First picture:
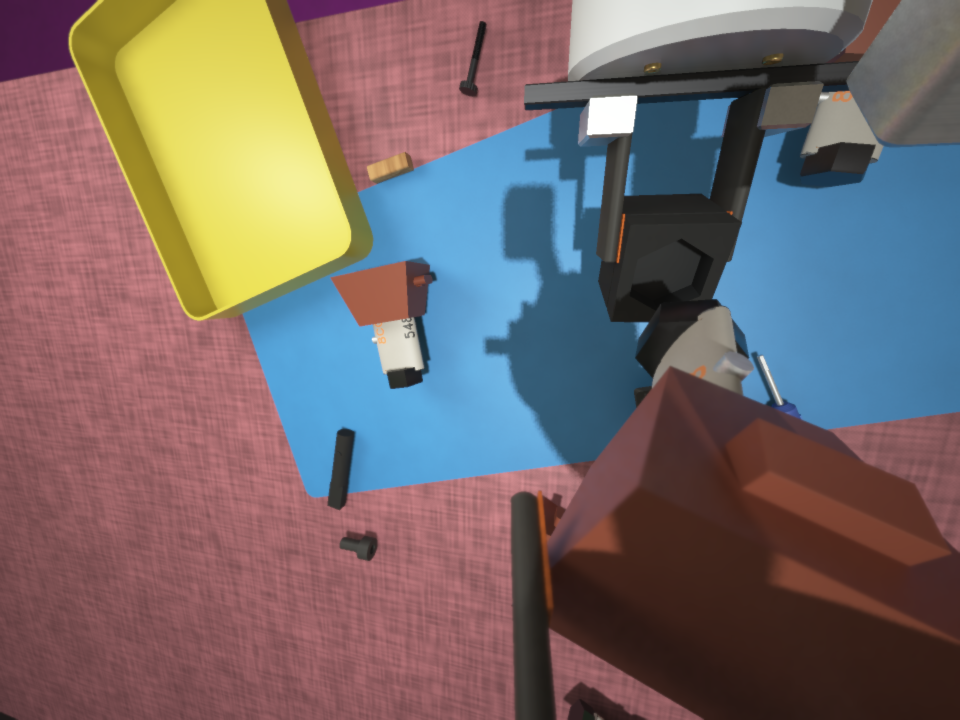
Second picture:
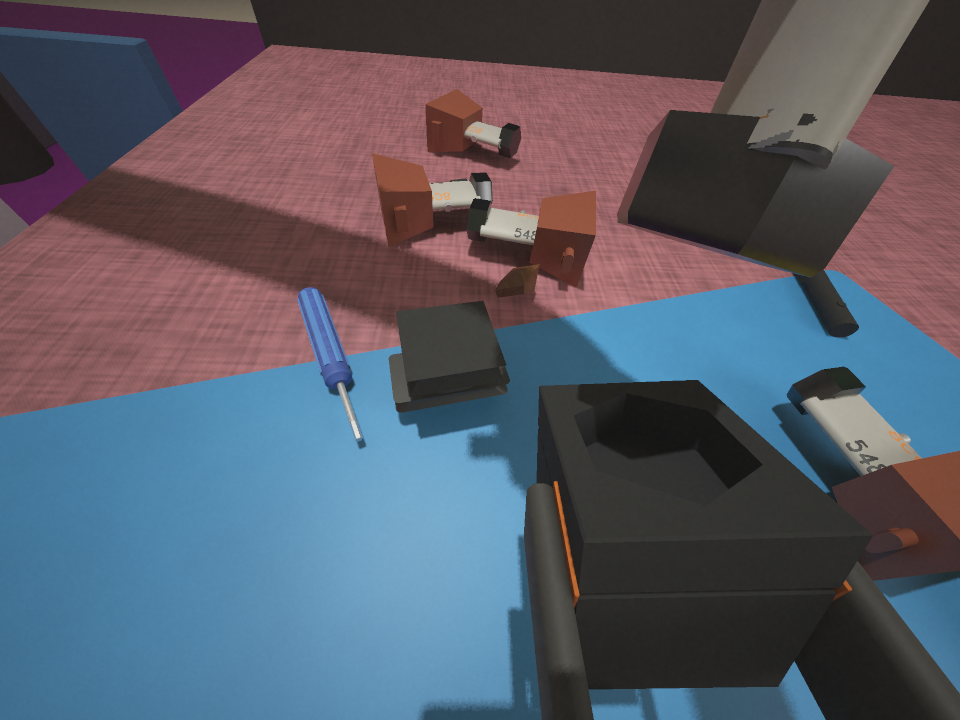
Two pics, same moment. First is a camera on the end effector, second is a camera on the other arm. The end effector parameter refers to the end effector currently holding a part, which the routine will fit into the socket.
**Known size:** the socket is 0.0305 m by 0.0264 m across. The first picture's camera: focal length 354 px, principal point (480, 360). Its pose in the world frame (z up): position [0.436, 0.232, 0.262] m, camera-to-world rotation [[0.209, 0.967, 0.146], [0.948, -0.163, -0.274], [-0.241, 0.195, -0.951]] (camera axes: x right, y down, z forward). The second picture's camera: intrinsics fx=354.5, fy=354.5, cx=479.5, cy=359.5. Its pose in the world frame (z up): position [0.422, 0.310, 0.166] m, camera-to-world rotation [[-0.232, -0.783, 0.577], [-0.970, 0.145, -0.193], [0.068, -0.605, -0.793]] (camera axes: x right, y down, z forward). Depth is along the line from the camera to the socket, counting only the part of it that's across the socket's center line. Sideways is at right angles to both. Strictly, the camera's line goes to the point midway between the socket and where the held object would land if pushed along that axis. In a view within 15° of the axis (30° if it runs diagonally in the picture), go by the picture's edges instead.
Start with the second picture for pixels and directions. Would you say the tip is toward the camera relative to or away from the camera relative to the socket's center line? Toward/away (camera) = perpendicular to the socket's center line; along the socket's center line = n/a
Away
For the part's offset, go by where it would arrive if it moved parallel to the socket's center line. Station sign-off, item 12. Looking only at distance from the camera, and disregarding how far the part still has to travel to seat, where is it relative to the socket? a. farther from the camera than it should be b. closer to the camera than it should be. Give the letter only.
a
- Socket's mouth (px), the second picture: (657, 437)
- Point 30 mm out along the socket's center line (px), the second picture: (692, 267)
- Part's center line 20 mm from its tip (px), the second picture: (783, 85)
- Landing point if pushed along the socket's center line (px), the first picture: (660, 287)
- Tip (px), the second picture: (700, 246)
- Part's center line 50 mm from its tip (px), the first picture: (686, 456)
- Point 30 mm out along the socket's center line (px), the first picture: (698, 320)
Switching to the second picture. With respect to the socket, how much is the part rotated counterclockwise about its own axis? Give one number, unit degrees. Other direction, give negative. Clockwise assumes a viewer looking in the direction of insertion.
-14.4
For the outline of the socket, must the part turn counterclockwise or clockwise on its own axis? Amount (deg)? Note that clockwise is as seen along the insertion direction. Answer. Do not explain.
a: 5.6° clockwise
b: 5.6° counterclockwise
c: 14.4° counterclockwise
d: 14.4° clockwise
c
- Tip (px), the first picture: (688, 334)
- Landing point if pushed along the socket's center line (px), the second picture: (662, 424)
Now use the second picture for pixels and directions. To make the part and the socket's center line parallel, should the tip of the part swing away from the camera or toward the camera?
Away
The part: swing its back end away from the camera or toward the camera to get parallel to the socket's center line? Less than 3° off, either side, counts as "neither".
Toward
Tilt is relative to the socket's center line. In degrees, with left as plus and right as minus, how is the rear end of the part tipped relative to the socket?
-15.2°
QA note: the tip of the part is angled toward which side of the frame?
Left
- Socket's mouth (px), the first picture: (669, 278)
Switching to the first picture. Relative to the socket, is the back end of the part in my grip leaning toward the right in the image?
No
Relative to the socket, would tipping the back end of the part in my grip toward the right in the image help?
Yes
